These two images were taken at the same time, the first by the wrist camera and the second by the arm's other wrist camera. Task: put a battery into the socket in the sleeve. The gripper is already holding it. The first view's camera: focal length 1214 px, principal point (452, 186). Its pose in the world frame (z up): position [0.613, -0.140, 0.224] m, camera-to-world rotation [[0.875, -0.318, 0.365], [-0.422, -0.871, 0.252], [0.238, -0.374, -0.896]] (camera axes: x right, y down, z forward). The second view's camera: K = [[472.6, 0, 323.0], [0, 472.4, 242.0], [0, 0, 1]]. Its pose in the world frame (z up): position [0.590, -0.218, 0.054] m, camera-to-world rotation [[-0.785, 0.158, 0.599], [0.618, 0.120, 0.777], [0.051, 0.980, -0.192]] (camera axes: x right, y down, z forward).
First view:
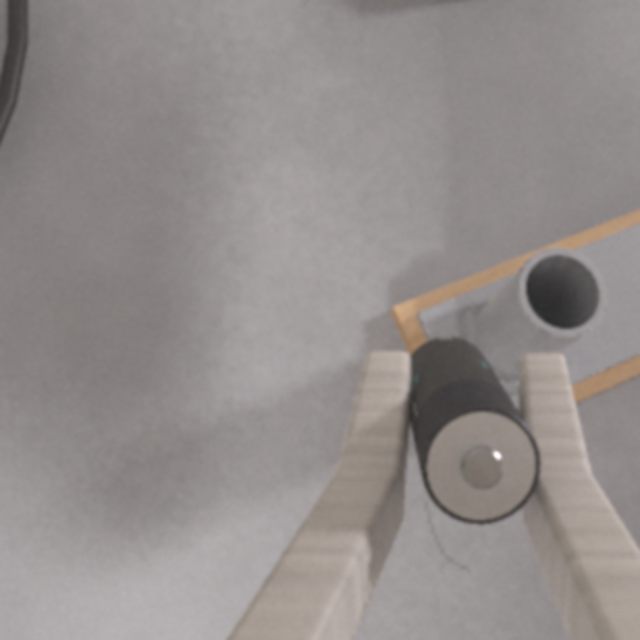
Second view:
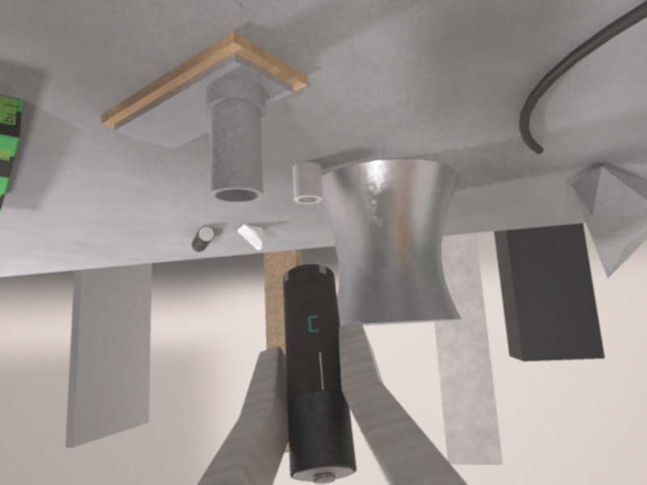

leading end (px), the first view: (446, 380)
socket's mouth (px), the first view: (562, 291)
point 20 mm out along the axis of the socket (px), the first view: (597, 259)
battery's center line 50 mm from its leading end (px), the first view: (481, 466)
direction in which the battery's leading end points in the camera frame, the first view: [-0.09, -0.04, 1.00]
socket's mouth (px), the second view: (237, 195)
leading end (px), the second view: (308, 277)
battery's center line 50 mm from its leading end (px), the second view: (323, 474)
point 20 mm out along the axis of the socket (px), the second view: (238, 250)
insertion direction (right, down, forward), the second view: [-0.05, -0.98, 0.19]
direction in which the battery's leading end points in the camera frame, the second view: [-0.08, -0.79, 0.61]
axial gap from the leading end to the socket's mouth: 35.2 mm
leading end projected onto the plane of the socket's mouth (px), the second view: (303, 157)
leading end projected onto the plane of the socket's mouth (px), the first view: (402, 424)

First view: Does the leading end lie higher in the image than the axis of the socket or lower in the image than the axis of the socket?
lower

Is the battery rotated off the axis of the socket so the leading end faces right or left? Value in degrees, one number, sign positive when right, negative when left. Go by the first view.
7.5

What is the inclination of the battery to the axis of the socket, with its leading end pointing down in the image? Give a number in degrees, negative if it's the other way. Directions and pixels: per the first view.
-25.1

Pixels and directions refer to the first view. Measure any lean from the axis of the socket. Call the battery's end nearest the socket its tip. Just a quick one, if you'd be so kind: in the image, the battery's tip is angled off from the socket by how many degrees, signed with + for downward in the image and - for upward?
-25.1°

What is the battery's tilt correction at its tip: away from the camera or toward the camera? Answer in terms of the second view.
The tip needs 26.3° toward the camera.

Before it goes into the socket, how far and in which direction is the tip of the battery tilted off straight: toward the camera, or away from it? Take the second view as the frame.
26.3° away from the camera
